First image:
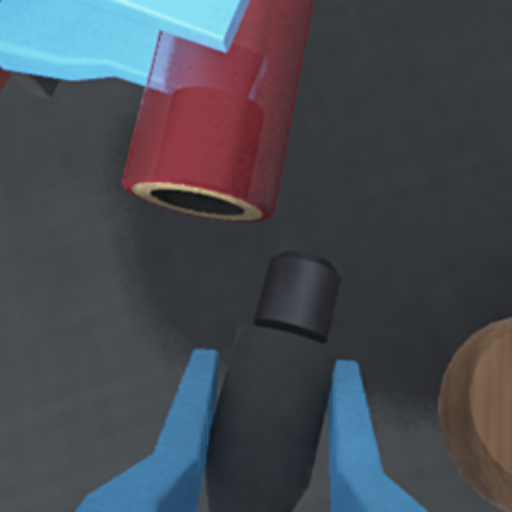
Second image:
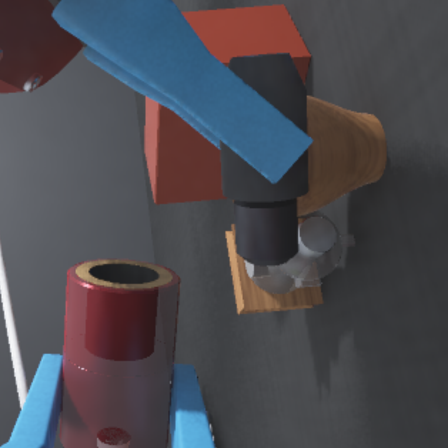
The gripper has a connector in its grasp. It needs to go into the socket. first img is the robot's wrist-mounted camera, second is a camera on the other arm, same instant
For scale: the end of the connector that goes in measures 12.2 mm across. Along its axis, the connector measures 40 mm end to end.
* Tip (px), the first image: (307, 260)
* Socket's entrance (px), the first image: (197, 202)
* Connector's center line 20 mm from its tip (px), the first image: (278, 380)
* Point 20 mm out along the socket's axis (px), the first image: (164, 355)
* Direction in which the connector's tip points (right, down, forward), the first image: [0.25, -0.88, 0.40]
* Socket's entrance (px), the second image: (123, 273)
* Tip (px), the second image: (267, 258)
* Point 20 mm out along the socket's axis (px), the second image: (130, 164)
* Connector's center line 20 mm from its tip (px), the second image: (263, 161)
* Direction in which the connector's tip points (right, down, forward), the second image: [0.09, 0.97, 0.21]
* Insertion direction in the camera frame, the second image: [-0.05, 0.99, 0.16]
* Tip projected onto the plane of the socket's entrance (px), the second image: (266, 262)
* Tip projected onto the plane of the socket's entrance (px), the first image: (308, 255)
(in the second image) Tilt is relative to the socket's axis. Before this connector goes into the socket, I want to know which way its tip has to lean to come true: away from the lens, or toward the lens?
Toward the lens
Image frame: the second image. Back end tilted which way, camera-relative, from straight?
Toward the camera.
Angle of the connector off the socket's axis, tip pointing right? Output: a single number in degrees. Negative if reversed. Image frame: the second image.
8
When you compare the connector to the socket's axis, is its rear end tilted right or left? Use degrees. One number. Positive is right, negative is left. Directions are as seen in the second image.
-8
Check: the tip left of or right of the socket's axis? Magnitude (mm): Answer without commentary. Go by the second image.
26.7 mm right
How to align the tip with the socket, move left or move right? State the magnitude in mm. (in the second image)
26.7 mm left
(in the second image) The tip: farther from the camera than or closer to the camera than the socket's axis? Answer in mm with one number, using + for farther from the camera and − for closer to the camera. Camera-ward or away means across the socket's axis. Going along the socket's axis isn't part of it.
17.8
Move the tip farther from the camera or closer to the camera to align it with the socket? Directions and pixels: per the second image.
Closer
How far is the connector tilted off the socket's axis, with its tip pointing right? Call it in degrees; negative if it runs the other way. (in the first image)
5
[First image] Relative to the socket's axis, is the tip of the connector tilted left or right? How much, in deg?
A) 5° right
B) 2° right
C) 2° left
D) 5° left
A
